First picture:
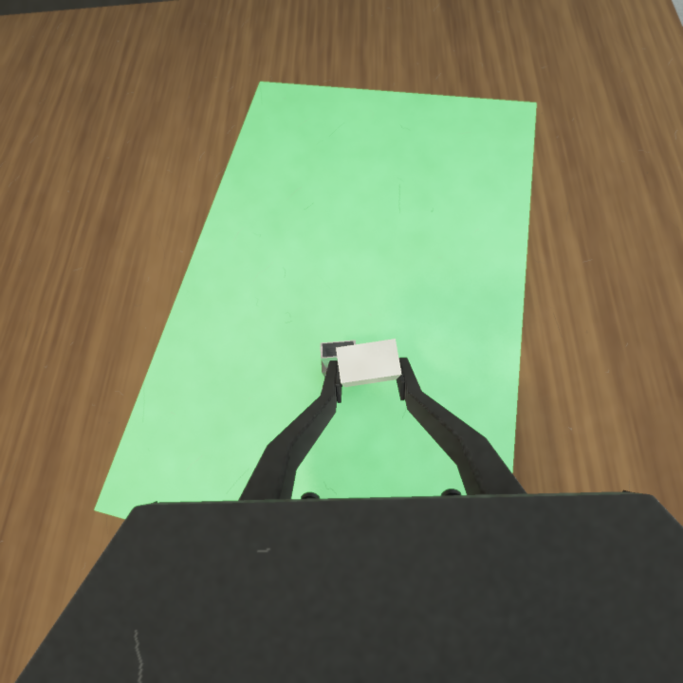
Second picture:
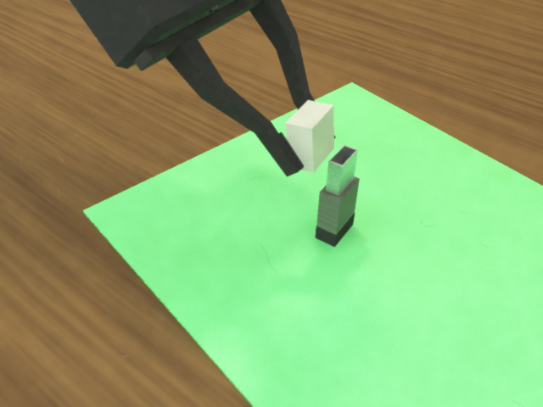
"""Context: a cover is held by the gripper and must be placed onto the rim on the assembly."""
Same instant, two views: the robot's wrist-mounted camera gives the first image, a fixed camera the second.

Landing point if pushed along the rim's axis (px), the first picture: (368, 369)
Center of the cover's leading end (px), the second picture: (311, 157)
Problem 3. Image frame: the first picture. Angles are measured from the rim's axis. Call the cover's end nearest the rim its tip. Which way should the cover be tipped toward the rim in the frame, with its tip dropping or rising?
dropping
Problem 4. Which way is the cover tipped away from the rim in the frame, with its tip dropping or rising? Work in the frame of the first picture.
rising
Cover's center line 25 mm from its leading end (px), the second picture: (310, 118)
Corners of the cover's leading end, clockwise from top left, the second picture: (310, 143), (334, 148), (313, 173), (288, 166)
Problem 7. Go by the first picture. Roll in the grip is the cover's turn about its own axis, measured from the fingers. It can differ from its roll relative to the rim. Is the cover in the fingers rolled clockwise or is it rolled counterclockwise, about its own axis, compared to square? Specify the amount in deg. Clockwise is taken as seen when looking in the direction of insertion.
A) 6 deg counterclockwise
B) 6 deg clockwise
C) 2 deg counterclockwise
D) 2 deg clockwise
A
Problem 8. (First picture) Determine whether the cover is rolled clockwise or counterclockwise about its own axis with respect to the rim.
Counterclockwise
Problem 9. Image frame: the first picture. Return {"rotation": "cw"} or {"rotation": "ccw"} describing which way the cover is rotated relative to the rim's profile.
{"rotation": "ccw"}
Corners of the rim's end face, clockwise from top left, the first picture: (320, 342), (355, 339), (356, 355), (320, 358)
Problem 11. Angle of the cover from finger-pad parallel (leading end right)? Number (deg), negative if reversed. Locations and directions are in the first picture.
0
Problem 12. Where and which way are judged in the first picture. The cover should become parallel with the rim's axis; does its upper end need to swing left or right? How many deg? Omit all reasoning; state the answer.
0 deg
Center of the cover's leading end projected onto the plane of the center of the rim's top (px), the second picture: (311, 161)
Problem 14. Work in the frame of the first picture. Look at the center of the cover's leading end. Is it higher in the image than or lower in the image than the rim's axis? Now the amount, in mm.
Lower, 11.4 mm
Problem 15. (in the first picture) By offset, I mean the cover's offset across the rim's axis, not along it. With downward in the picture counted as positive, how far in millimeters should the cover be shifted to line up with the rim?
-11.4 mm
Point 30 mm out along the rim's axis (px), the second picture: (348, 110)
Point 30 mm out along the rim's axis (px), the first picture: (332, 330)
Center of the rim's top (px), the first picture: (338, 349)
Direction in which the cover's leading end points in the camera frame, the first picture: [0.07, 0.20, 0.98]
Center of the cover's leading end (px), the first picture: (367, 368)
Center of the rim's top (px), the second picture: (343, 155)
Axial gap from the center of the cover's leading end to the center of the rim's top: 2.4 mm
